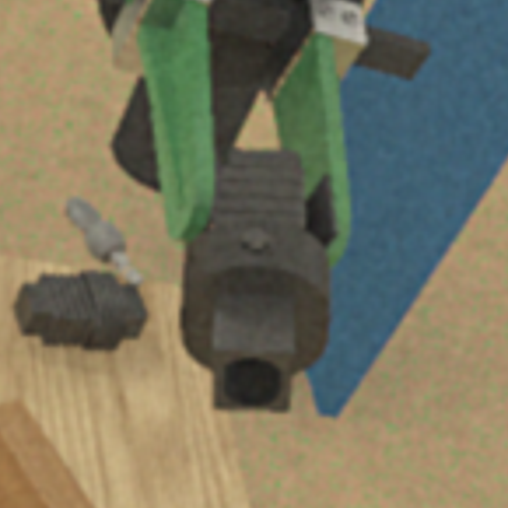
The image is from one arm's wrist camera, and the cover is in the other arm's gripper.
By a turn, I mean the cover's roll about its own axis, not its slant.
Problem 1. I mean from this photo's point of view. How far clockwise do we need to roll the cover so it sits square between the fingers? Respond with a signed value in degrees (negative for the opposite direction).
23

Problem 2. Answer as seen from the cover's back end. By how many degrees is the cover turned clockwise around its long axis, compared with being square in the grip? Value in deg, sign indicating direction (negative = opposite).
23
